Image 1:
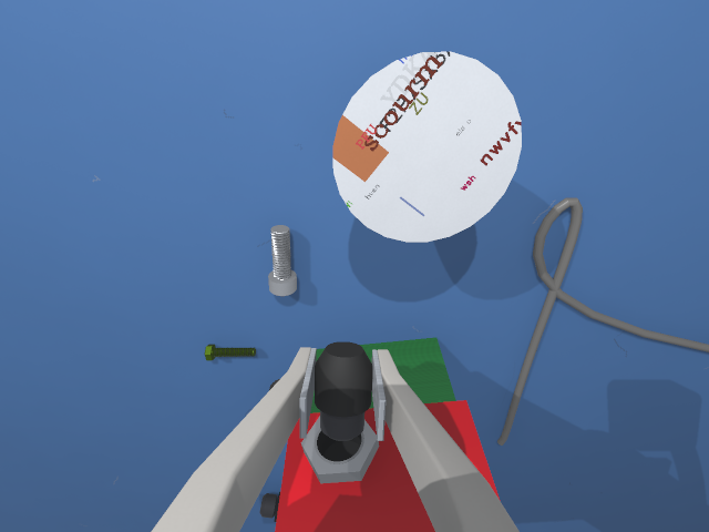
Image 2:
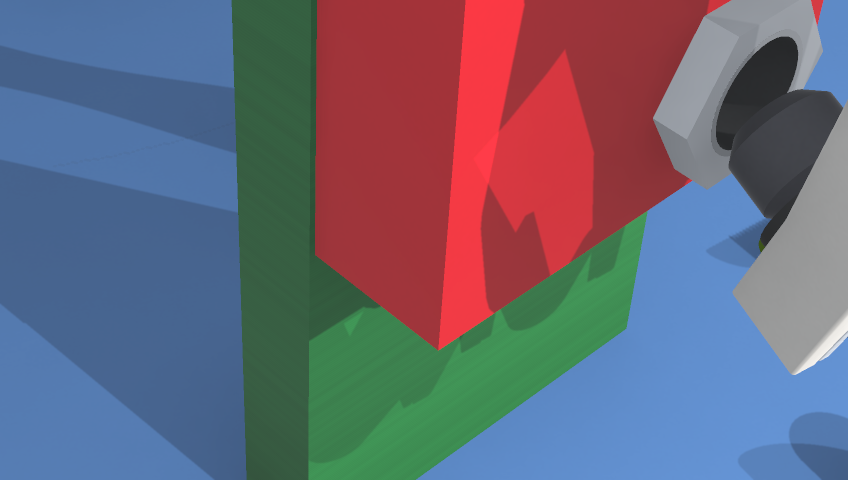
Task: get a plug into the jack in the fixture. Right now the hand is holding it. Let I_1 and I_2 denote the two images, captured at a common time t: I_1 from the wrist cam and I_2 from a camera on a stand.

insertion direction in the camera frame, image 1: [0.13, 0.84, 0.52]

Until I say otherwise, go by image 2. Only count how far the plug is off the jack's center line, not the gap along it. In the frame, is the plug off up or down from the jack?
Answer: down
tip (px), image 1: (341, 431)
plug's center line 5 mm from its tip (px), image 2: (790, 144)
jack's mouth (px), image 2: (757, 93)
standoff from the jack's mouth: 3.8 mm
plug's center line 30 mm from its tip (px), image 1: (343, 363)
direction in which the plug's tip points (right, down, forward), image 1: [-0.03, 0.98, 0.21]
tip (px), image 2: (769, 117)
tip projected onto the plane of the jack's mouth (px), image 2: (748, 105)
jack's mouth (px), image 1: (339, 440)

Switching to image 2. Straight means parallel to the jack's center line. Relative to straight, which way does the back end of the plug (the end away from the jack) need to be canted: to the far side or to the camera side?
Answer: Camera side

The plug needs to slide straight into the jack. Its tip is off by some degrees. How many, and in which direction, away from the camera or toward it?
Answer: 6 degrees, toward the camera.
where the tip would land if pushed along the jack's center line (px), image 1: (343, 437)
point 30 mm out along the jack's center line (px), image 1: (328, 390)
